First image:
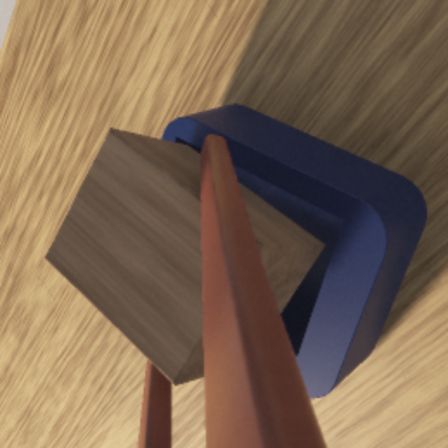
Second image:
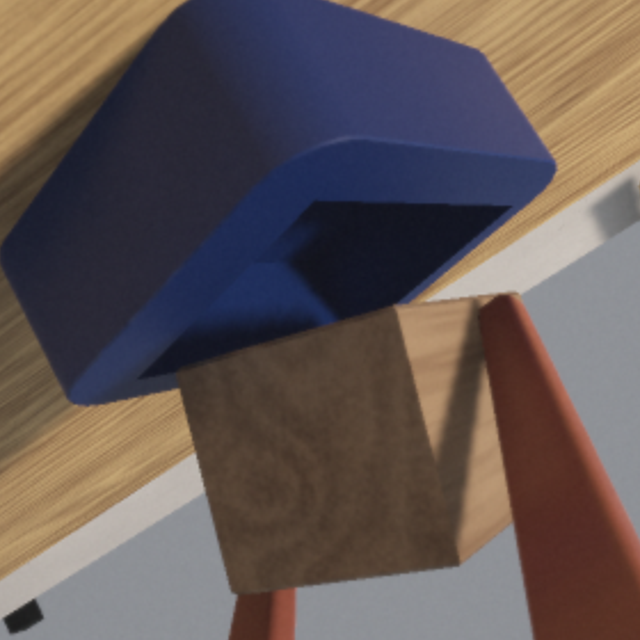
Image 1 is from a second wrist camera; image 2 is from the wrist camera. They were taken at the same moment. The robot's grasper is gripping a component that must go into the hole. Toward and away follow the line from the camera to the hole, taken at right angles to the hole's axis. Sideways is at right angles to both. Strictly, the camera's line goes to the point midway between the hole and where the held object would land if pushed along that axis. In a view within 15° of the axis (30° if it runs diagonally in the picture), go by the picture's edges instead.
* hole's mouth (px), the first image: [235, 245]
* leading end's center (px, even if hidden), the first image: [218, 251]
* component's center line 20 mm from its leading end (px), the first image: [176, 251]
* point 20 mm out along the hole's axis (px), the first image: [190, 268]
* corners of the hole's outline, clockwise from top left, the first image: [175, 136], [343, 220], [297, 356], [153, 264]
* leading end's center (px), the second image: [362, 325]
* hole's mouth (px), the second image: [339, 286]
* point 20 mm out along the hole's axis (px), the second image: [400, 390]
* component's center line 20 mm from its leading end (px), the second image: [392, 444]
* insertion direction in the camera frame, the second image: [-0.50, -0.84, 0.20]
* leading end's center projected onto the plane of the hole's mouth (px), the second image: [340, 287]
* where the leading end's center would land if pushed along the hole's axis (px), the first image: [234, 243]

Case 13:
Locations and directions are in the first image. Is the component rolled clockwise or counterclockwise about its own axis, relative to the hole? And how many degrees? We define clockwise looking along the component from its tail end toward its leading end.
clockwise, 8 deg

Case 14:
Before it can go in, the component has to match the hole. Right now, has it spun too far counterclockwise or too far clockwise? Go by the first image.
clockwise

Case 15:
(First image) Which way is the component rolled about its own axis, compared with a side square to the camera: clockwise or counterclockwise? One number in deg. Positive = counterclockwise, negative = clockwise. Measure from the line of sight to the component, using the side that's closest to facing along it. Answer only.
-35

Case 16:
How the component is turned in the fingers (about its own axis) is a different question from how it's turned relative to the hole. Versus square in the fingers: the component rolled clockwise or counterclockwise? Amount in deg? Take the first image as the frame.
clockwise, 1 deg

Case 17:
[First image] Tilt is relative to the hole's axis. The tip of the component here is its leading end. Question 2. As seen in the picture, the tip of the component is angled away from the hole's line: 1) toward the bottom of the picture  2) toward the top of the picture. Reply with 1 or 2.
1

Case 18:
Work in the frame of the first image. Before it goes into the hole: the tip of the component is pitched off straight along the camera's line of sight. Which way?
Away from the lens

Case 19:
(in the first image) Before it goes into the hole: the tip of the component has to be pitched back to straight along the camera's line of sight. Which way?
Toward the lens
